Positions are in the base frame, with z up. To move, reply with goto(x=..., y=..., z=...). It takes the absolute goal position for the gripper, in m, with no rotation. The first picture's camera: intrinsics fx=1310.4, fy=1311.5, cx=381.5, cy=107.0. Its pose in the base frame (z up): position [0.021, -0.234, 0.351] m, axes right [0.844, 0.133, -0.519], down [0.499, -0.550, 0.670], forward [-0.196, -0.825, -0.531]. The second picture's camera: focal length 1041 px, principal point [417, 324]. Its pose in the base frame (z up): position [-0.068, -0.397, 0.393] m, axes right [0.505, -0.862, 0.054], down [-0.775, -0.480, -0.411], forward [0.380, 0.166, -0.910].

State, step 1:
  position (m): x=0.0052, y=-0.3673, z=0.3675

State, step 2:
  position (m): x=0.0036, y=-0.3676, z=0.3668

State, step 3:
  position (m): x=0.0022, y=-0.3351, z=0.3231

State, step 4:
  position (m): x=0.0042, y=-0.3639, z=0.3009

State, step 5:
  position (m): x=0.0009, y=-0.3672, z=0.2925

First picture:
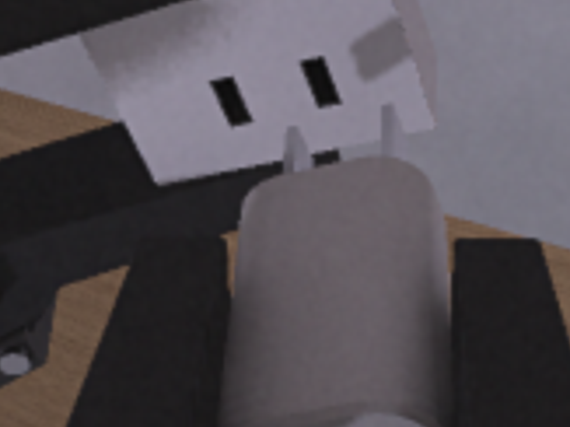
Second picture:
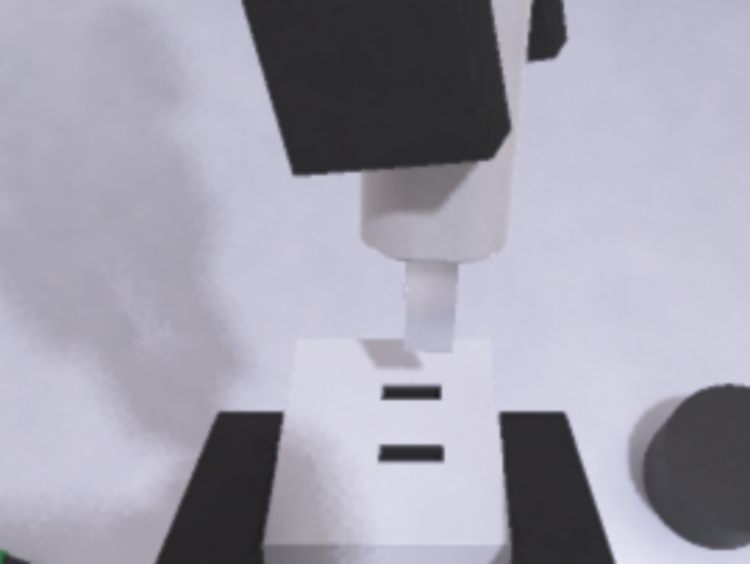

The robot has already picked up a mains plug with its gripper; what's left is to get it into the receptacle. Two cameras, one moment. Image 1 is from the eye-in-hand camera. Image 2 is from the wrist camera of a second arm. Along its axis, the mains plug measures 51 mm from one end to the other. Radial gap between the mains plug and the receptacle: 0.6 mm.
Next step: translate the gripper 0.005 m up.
goto(x=0.0009, y=-0.3672, z=0.2975)
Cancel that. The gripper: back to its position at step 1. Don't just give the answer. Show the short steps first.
Now at x=0.0009, y=-0.3672, z=0.2925
Move by x=0.0043, y=-0.0001, z=0.0750
x: 0.0009 + 0.0043 = 0.0052
y: -0.3672 - 0.0001 = -0.3673
z: 0.2925 + 0.0750 = 0.3675
Answer: goto(x=0.0052, y=-0.3673, z=0.3675)
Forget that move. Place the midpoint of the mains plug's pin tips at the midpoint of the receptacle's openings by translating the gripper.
goto(x=-0.0114, y=-0.3721, z=0.2901)
